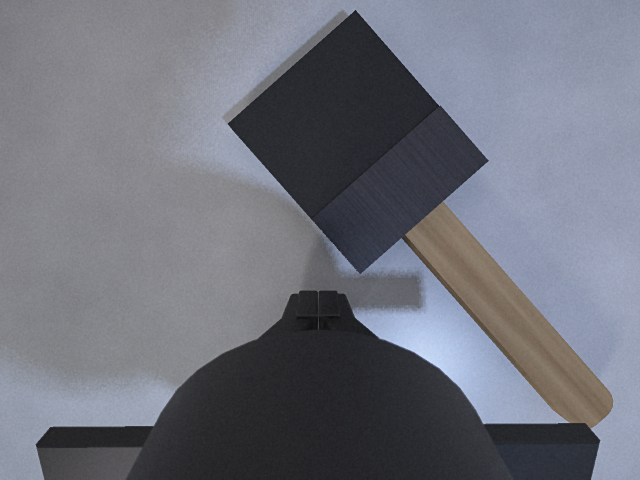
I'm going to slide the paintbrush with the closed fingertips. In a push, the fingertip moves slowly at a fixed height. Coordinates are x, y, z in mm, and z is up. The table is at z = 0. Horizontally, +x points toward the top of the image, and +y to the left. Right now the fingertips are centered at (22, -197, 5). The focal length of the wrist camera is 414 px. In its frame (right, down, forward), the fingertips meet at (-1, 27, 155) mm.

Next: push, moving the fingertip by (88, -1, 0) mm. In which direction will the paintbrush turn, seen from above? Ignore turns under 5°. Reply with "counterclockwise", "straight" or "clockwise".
clockwise

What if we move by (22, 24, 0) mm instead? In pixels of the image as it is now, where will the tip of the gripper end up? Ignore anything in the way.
(254, 253)

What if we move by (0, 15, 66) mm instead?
(246, 371)
